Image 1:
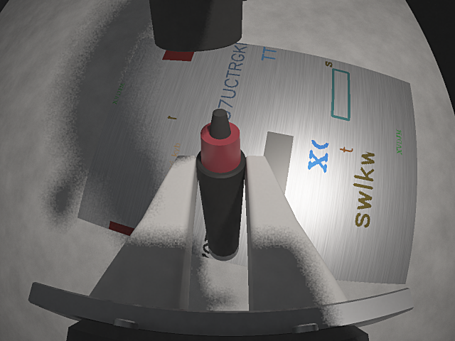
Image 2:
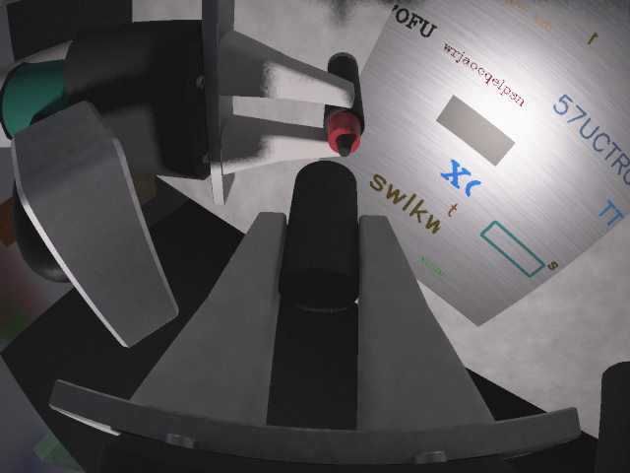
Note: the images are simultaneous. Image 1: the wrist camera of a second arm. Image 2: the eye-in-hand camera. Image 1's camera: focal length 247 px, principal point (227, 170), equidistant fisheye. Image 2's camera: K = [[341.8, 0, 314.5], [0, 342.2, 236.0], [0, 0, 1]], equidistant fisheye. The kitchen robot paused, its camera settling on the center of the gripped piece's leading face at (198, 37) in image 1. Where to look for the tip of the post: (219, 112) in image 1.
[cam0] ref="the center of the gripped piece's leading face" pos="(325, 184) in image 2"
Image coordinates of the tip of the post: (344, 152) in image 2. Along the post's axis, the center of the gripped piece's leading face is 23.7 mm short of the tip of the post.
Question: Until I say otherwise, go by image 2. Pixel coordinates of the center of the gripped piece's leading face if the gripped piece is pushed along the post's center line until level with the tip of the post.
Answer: (328, 140)

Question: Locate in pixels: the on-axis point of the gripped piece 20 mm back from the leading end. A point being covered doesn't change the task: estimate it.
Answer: (322, 237)

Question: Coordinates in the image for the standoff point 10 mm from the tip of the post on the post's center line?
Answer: (344, 169)

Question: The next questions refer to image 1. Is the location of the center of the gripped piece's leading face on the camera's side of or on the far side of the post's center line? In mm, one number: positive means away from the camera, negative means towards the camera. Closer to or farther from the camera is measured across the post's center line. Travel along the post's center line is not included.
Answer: -6

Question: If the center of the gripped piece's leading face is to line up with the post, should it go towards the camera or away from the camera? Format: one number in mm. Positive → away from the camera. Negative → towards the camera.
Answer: 6

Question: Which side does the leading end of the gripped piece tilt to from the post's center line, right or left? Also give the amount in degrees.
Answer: 0°

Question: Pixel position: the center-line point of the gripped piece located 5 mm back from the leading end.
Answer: (196, 15)

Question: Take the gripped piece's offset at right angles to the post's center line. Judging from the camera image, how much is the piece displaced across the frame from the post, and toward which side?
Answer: 4 mm toward the left

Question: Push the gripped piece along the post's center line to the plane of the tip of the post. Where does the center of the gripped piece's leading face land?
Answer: (204, 126)
